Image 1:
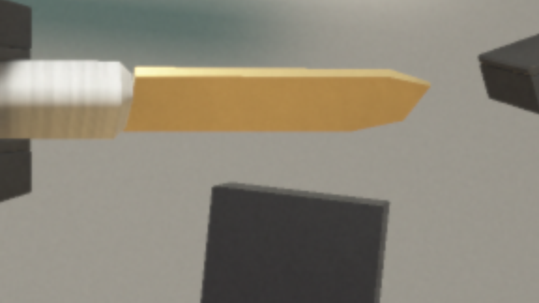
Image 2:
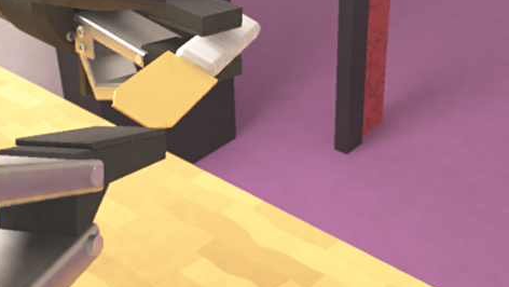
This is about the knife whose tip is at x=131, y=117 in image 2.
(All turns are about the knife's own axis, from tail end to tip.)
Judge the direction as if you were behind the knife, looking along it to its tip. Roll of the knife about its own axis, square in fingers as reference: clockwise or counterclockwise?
Counterclockwise
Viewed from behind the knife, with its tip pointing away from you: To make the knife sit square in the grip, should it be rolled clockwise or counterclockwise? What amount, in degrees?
24° clockwise
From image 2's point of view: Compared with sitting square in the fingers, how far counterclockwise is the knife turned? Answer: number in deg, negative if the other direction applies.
-24
